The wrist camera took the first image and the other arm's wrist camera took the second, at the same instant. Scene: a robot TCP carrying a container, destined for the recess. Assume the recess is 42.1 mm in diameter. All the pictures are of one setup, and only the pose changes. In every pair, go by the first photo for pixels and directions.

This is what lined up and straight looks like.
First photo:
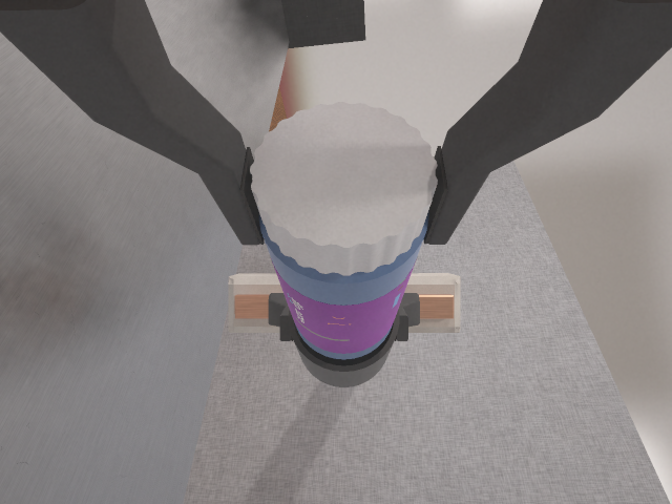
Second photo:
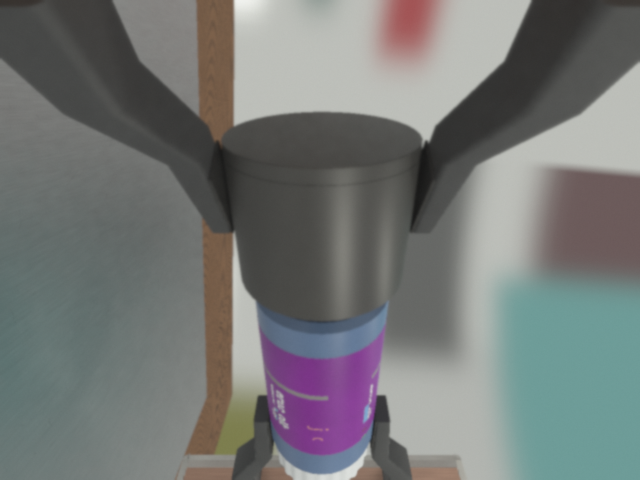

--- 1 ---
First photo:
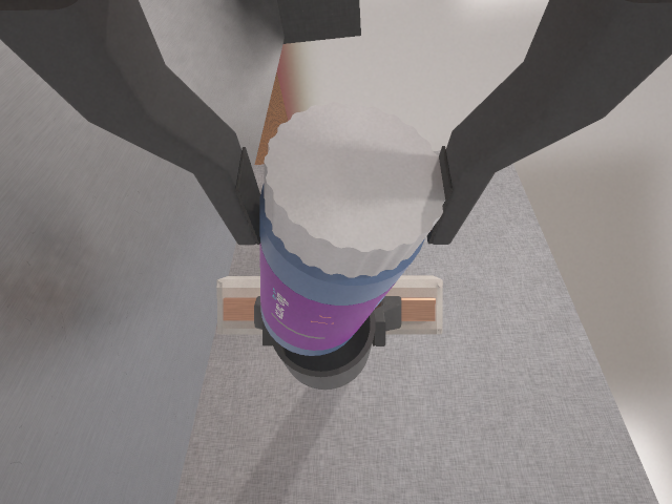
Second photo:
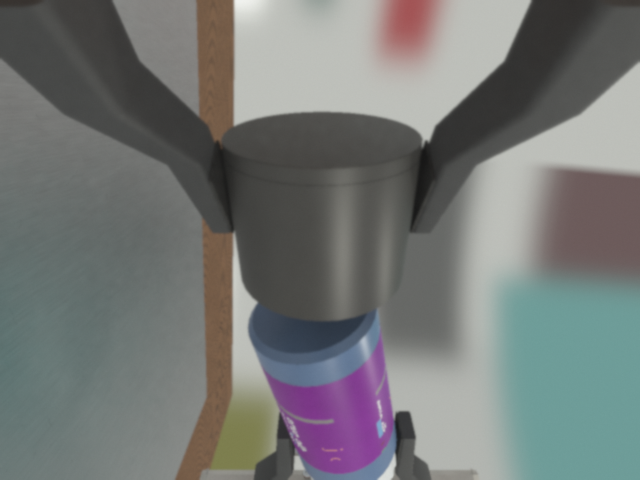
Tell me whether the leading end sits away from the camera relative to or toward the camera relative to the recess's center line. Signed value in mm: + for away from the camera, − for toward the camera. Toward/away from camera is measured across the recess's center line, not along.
+2.8
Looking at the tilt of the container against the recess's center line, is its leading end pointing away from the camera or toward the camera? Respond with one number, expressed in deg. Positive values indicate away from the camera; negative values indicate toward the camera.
+2
